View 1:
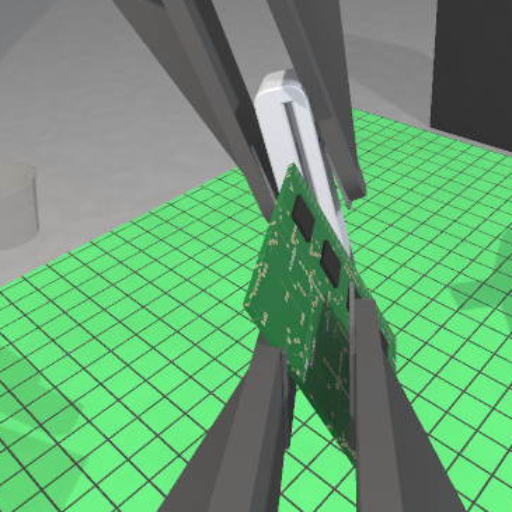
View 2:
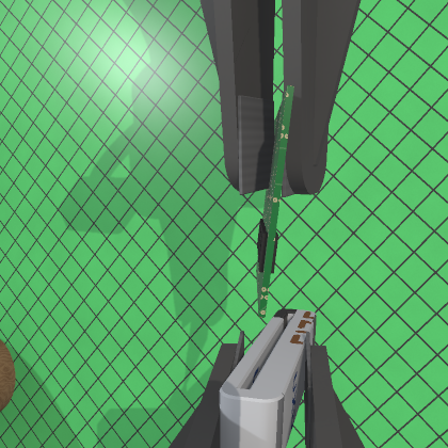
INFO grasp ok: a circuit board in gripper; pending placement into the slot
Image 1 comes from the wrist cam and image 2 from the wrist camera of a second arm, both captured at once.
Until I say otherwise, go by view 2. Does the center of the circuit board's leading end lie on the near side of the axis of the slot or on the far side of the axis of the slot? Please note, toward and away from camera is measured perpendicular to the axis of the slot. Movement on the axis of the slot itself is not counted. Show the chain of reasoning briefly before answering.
View 2: leading end at (259, 289), slot at (272, 341)
View 1: leading end at (346, 256), slot at (314, 206)
Let g be the gap along the axis, d the offset away from view 2's camera, and s the offset to the right in view 2
s ≈ -4.5 mm
In view 2 it looks 15.0 mm out along the axis: 0.94 g + 0.33 d + 0.01 s = 15.0
In view 1 it looks 12.4 mm out along the axis: 0.48 g + 0.76 d + 0.44 s = 12.4
Solving: g = 12.0 mm, d = 11.3 mm
=> far side
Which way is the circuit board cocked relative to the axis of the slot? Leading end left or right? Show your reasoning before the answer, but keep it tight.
Leading end at (259, 289)
50 mm back along its center line: (280, 120)
If it were straight, that would be at (266, 119)
The difference has a component of 13.8 px right
At about 3.46 px/mm, that's 13.8 / 3.46 = 4.0 mm
Its rear end leans asin(4.0 / 50) = 5° that way, so its leading end points left
=> left
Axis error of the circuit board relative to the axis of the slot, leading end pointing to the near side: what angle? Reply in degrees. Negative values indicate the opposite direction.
1
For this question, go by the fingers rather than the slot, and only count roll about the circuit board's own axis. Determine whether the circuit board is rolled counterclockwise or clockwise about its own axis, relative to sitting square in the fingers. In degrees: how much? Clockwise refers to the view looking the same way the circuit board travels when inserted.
counterclockwise, 26°
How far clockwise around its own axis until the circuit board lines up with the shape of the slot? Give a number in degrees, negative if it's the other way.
14
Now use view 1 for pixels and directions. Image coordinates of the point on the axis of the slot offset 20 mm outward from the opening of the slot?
(310, 244)
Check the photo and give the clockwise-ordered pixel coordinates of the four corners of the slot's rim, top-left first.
(283, 106), (291, 104), (341, 293), (334, 295)
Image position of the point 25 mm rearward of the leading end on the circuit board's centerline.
(338, 319)
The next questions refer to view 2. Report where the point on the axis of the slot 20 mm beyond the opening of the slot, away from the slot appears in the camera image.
(276, 270)
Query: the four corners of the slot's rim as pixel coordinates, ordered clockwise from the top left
(287, 312), (293, 312), (249, 387), (240, 386)
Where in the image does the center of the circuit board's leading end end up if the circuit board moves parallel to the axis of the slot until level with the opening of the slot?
(258, 328)
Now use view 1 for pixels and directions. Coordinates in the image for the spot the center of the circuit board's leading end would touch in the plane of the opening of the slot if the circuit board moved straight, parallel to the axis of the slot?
(346, 233)
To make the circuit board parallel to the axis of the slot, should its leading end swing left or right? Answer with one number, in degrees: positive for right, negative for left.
-4
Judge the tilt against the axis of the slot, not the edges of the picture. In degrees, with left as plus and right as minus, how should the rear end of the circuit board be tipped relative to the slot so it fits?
-4°
